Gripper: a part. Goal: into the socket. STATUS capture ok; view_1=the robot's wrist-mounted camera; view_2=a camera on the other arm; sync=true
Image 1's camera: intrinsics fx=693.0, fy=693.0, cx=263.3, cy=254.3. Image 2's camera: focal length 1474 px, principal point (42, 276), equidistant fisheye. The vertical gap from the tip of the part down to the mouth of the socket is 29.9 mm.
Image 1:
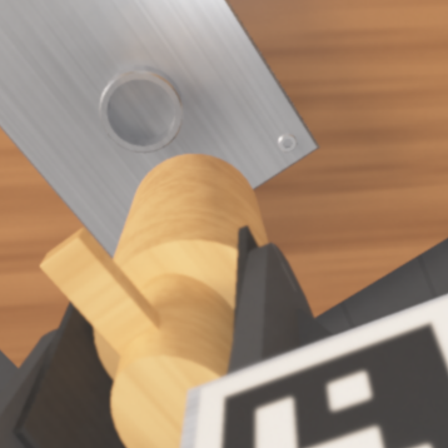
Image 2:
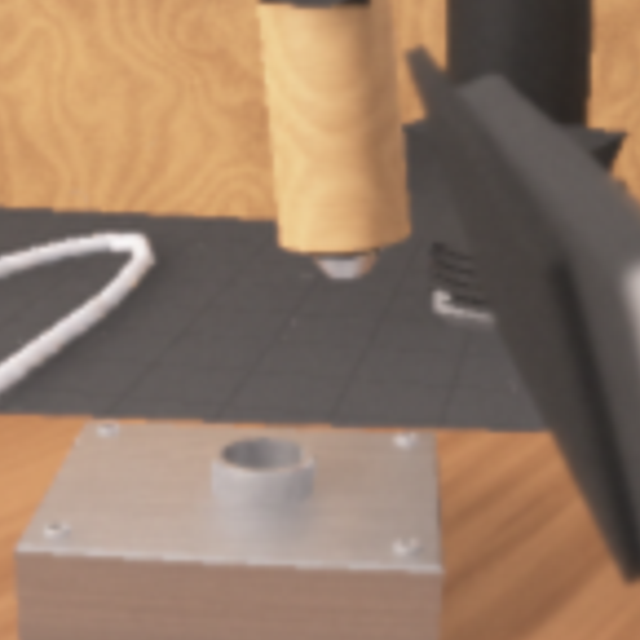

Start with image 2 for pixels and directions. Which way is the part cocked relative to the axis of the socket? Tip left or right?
right

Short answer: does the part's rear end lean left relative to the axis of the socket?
yes

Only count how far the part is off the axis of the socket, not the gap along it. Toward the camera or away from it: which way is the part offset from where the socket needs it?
Away

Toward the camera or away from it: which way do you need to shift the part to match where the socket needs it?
Toward

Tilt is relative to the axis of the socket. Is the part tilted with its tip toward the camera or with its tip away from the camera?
It's tilted 2° with its tip toward the camera.

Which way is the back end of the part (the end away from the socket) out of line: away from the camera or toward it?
Away from the camera
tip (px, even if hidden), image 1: (196, 205)
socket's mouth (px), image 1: (141, 113)
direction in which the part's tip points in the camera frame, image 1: [-0.08, -0.34, 0.94]
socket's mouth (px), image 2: (263, 453)
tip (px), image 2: (347, 273)
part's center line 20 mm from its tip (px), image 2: (338, 148)
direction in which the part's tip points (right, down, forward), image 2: [0.12, 0.97, 0.21]
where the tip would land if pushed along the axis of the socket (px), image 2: (344, 447)
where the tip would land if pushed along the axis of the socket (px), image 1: (194, 154)

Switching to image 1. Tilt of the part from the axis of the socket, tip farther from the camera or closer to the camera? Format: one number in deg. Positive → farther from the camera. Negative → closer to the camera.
5

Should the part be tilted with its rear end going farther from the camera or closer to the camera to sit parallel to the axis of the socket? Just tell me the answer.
farther
